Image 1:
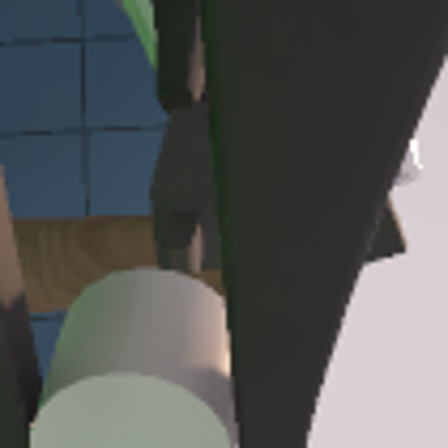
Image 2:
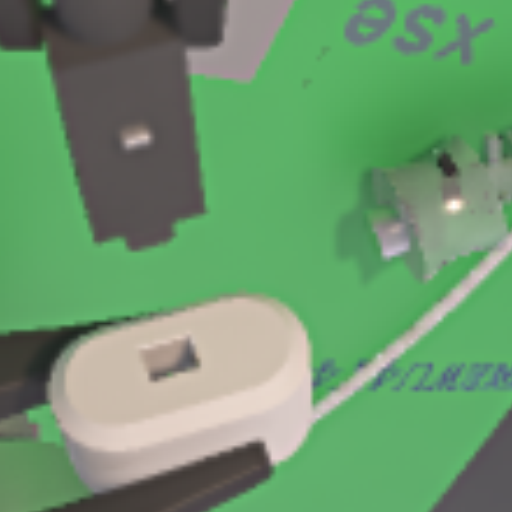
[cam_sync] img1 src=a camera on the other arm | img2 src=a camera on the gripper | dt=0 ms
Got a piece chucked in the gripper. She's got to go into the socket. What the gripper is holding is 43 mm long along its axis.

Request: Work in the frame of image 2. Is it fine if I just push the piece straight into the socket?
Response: Yes. It's lined up and straight, so push it straight in.
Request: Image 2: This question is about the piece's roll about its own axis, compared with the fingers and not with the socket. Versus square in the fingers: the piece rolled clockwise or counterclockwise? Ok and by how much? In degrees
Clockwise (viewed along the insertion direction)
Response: Counterclockwise, 18°
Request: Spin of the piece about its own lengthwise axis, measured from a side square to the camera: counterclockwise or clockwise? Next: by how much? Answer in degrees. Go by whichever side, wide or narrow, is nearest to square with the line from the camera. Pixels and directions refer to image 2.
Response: Can't tell exactly from this view: somewhere between 9° clockwise and 20° counterclockwise. I'd look again from closer, or from another side.
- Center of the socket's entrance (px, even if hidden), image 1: (154, 392)
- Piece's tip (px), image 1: (180, 261)
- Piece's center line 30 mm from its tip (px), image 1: (205, 134)
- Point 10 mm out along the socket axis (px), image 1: (166, 327)
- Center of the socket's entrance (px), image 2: (169, 357)
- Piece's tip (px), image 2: (148, 238)
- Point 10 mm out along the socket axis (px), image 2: (160, 308)
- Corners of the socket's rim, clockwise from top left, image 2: (140, 349), (188, 335), (199, 366), (150, 380)
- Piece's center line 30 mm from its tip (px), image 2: (106, 9)
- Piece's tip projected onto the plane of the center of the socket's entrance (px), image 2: (171, 357)
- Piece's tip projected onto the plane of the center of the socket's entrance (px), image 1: (154, 393)
